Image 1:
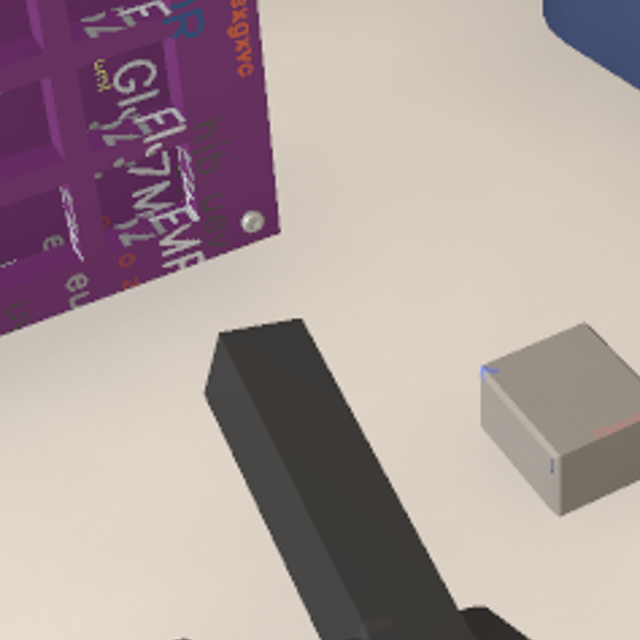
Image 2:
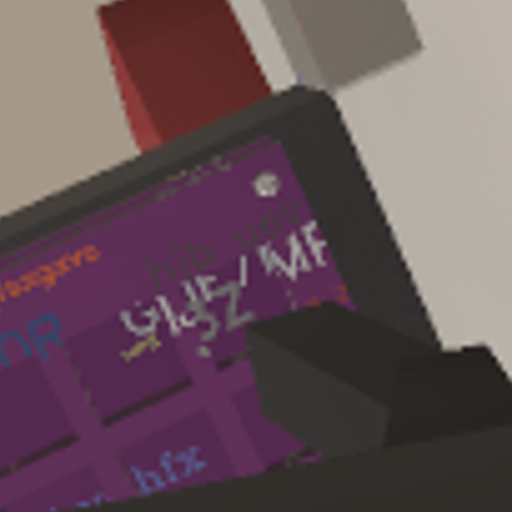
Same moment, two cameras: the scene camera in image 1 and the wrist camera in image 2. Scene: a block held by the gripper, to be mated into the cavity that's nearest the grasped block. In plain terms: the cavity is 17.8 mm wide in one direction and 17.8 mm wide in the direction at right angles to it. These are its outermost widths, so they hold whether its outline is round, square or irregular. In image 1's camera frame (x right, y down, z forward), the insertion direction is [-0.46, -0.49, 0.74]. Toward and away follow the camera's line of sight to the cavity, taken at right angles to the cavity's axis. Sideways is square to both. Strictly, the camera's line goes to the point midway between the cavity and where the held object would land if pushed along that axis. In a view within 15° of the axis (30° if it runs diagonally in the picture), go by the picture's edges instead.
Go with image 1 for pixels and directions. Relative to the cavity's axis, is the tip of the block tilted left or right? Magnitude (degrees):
7 degrees right
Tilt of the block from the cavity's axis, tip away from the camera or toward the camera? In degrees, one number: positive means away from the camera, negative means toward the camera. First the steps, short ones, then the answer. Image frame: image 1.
If it were straight, the block would be seen about 46° from end-on
It's seen about 55° from end-on
Its rear end leans 55 - 46 = 9° away from the camera, so its tip points toward the camera
So: -9
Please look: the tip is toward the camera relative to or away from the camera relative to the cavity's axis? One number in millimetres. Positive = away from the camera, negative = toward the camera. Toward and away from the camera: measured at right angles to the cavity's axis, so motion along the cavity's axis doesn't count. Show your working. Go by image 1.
Image 1: tip at (250, 353), cavity at (147, 198)
Image 2: tip at (294, 355), cavity at (242, 308)
Let g be the gap along the axis, d the offset away from image 1's camera, and s the offset to the right in image 1
s ≈ -0.9 mm
In image 1 it looks 30.1 mm out along the axis: 0.65 g + 0.76 d = 30.1
In image 2 it looks 2.4 mm across the axis (right is positive): 0.98 d - 0.19 s = 2.4
Solving: g = 43.6 mm, d = 2.3 mm
So: 2.3
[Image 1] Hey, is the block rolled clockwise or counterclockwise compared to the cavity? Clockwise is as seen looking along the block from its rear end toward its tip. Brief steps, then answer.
Across its tip, its midline runs from (213, 360) to (287, 346)
Matched to the cavity, that would run from (212, 365) to (288, 340)
So it's rolled about 12° clockwise
So: Clockwise
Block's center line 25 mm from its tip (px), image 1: (311, 472)
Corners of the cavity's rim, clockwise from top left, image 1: (94, 174), (188, 142), (198, 220), (107, 253)
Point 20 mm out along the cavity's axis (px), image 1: (192, 260)
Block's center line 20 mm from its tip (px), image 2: (342, 383)
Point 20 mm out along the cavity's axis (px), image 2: (258, 331)
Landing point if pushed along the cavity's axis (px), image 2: (255, 303)
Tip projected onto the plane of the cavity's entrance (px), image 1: (149, 209)
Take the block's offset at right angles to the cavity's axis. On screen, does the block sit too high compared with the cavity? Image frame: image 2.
Yes
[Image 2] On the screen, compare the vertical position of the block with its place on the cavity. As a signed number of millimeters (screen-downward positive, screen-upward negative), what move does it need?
+0.9 mm
